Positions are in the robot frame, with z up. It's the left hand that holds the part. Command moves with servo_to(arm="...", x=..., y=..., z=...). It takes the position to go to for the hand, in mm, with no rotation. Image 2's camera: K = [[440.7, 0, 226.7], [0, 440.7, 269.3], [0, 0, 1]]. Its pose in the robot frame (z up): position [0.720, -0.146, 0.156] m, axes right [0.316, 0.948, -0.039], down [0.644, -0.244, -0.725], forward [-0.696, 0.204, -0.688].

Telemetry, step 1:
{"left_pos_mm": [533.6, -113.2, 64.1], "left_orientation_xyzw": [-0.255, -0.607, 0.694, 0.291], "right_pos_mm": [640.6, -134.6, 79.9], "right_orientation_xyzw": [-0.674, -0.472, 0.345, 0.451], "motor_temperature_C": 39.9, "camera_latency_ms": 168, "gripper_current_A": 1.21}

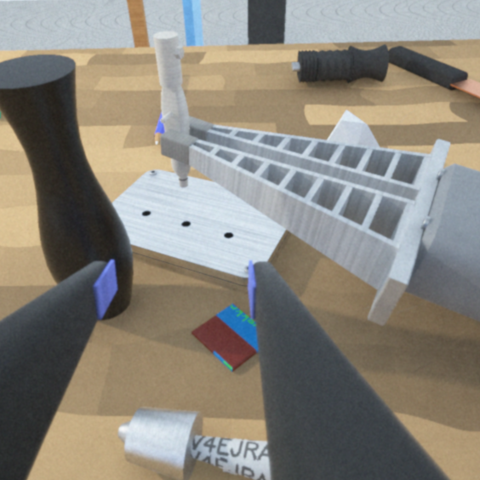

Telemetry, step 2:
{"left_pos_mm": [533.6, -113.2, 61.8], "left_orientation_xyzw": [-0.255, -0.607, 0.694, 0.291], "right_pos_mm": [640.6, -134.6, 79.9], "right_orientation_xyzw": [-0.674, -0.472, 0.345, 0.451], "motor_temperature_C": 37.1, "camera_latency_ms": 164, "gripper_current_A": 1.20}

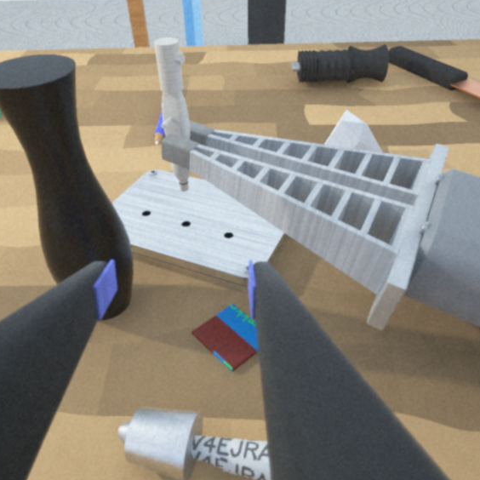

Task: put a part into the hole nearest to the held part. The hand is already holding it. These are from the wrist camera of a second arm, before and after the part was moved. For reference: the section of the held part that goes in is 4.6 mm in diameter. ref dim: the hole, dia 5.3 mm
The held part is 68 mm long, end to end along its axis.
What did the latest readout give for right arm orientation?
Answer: [-0.674, -0.472, 0.345, 0.451]
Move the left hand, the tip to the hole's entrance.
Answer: servo_to(arm="left", x=530.2, y=-114.0, z=37.8)
